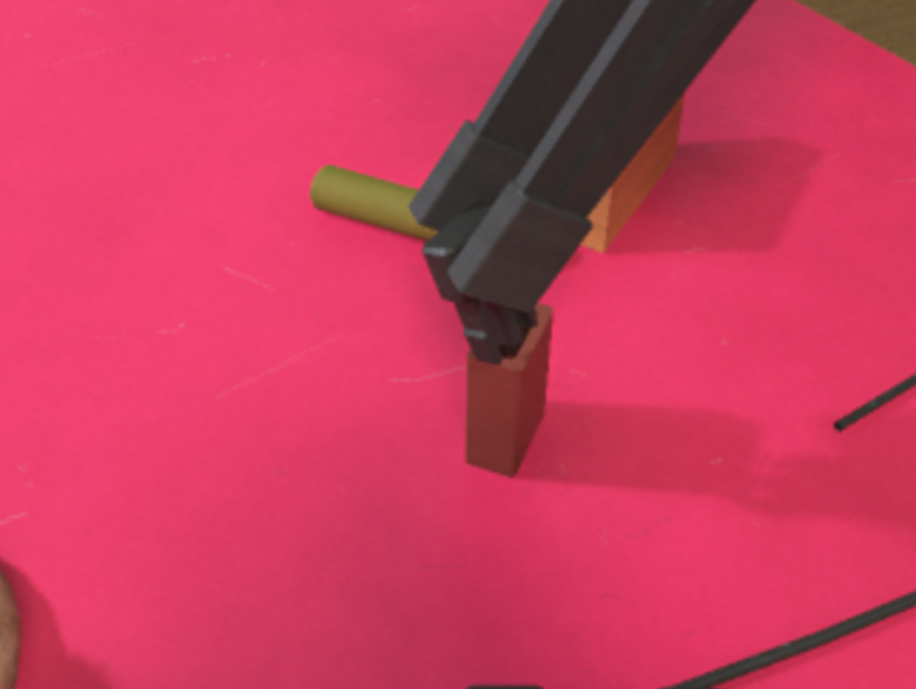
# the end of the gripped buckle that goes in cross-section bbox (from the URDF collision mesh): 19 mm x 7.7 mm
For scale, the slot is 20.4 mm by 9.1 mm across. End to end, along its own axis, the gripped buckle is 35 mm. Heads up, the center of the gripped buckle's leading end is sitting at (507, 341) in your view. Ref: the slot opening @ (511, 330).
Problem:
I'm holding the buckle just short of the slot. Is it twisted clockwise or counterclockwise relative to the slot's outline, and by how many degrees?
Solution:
Clockwise, 16 degrees.
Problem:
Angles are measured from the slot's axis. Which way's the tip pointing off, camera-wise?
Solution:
Toward the camera.
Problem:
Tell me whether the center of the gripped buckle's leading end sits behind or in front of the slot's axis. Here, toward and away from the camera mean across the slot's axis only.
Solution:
In front
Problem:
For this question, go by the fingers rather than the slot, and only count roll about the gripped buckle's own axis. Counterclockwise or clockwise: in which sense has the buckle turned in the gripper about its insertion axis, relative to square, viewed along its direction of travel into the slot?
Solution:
Counterclockwise
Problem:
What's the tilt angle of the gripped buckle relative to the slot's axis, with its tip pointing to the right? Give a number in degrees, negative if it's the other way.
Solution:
20
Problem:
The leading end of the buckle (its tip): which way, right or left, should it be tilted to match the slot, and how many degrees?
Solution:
Left, 20°
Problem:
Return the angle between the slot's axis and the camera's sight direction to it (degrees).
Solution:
47
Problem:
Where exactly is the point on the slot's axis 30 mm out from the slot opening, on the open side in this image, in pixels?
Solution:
(516, 241)
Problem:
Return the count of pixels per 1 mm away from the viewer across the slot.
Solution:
2.6
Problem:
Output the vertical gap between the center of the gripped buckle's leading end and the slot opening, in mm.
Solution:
6
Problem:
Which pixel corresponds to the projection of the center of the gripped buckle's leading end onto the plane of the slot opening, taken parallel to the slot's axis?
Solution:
(507, 358)
